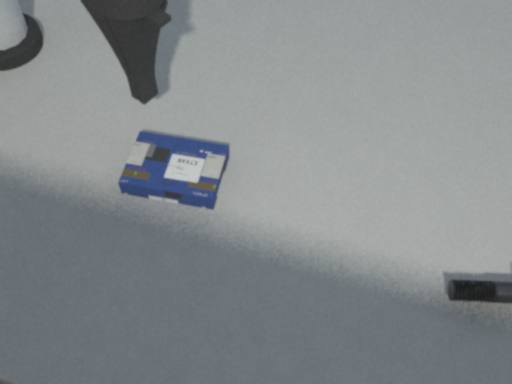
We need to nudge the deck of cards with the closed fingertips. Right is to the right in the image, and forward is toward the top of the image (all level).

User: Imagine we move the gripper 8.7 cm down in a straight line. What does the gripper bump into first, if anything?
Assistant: The deck of cards
